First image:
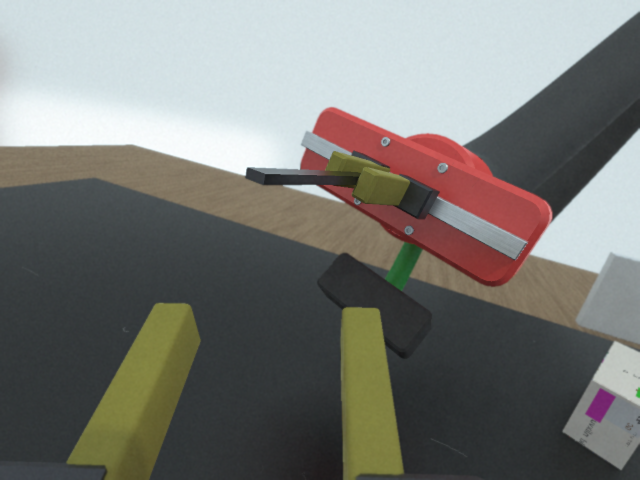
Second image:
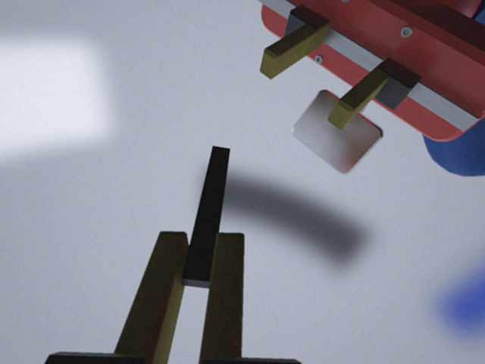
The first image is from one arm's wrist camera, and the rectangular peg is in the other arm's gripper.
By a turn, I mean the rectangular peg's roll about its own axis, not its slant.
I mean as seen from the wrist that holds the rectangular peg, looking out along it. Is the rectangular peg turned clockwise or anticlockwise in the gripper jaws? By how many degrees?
clockwise, 9°
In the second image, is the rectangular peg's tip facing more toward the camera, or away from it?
away
